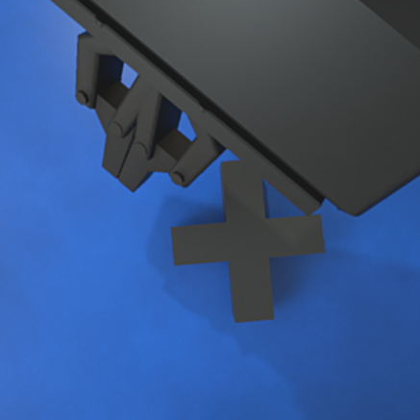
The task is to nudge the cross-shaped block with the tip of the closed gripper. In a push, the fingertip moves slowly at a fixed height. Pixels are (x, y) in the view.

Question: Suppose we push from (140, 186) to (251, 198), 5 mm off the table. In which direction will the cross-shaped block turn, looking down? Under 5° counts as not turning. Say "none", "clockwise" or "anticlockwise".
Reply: clockwise

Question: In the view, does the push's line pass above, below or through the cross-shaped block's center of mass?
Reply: Above it

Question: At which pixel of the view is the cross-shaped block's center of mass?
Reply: (245, 239)
